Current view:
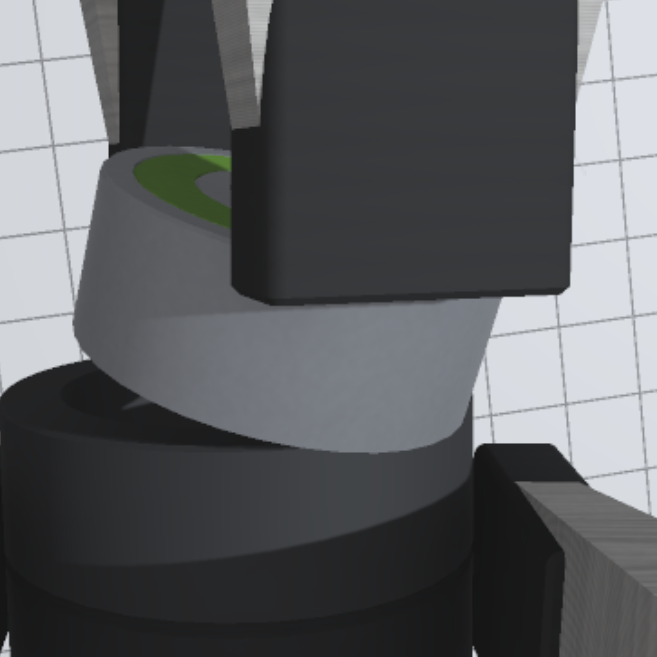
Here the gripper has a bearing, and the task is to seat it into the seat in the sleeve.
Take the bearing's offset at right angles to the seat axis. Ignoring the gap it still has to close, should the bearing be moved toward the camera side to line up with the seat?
No
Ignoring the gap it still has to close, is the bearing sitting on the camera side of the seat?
Yes
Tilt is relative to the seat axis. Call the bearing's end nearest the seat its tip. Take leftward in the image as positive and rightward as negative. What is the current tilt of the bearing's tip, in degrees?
14°
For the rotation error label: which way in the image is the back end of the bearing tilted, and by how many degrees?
Right, 14°
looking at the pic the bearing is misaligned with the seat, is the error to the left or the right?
to the right
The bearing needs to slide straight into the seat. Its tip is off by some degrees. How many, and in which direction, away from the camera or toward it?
11 degrees, away from the camera.
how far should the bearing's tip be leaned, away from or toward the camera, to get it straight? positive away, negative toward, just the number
-11°
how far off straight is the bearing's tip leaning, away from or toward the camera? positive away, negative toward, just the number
+11°
